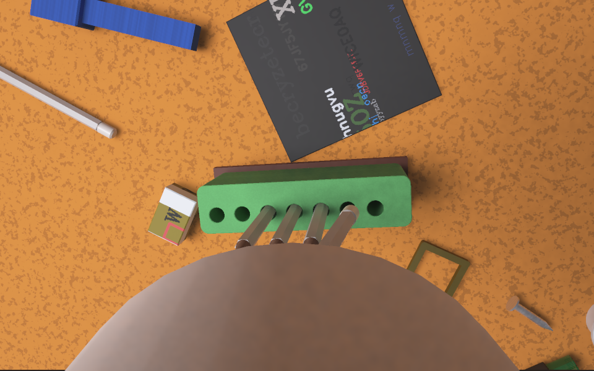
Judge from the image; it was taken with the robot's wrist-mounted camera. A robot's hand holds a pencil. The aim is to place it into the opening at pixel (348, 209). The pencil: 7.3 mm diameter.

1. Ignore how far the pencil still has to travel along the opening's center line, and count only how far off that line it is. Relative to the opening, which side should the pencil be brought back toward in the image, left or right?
Left
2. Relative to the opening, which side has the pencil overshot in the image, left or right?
Right
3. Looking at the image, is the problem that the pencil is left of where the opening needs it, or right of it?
It's right of it.
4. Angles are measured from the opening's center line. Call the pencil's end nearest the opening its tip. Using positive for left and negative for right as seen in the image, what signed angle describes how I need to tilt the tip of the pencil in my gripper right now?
9°
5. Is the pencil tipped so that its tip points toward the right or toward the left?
Its tip points toward the right.
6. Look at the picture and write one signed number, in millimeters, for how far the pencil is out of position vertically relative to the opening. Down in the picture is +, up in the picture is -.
-6.9 mm
